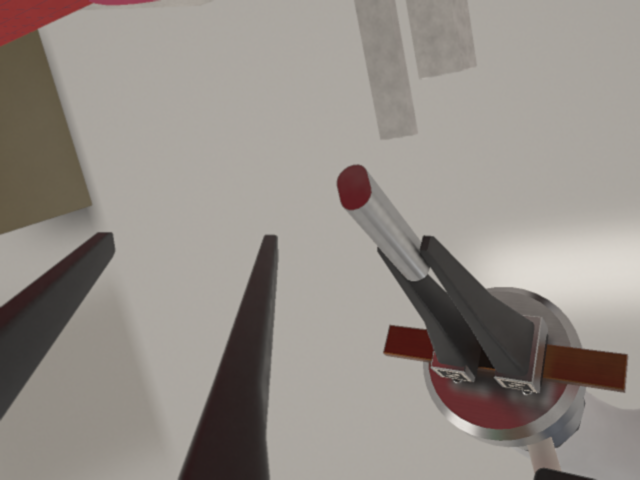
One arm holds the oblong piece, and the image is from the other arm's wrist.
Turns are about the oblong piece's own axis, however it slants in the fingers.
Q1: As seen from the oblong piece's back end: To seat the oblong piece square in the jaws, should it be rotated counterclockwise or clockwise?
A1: counterclockwise
